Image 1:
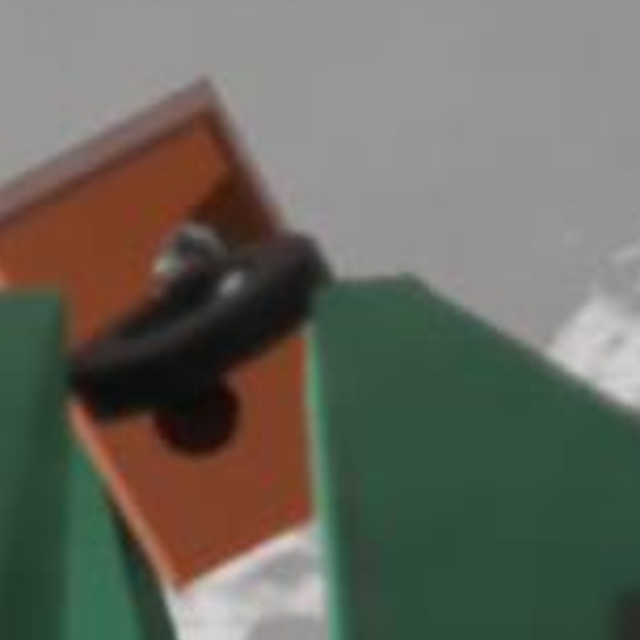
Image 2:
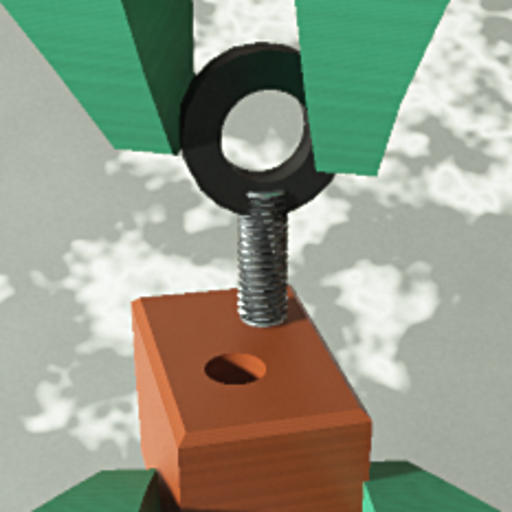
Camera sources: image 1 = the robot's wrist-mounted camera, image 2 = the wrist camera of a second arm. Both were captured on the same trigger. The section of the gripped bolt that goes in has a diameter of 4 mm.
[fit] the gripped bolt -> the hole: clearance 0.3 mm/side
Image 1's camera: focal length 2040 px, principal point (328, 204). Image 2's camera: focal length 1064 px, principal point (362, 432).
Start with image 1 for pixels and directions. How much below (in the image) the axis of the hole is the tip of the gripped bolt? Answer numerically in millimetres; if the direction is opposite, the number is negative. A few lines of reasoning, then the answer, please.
Leading end at (197, 258), hole at (196, 414)
Gap along the axis ≈ 0.2 mm
Pushed straight in, it lands at (197, 257)
Its miss has a component of 156.3 px up in the image
Scale that way ≈ 19.19 px/mm
Offset = 156.3 / 19.19 = 8.1 mm
So: -8.1
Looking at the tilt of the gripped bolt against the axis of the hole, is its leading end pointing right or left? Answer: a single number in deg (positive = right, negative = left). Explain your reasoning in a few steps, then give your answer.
Leading end at (197, 258)
20 mm back along its center line: (199, 350)
If it were straight, that would be at (199, 350)
The difference has a component of 0.0 px left
At about 24.74 px/mm, that's 0.0 / 24.74 = 0.0 mm
Its back end leans asin(0.0 / 20) = 0° that way
So: 0
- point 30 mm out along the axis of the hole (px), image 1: (199, 629)
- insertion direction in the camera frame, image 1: [-0.07, -0.16, 0.98]
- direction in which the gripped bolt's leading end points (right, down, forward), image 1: [-0.07, -0.16, 0.98]
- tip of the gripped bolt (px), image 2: (262, 316)
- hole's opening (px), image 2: (235, 368)
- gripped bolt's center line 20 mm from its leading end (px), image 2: (263, 64)
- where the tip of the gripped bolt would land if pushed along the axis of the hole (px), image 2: (262, 318)
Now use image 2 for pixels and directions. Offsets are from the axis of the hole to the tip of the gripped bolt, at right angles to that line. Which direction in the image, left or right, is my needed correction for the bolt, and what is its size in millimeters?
Left, 2.2 mm
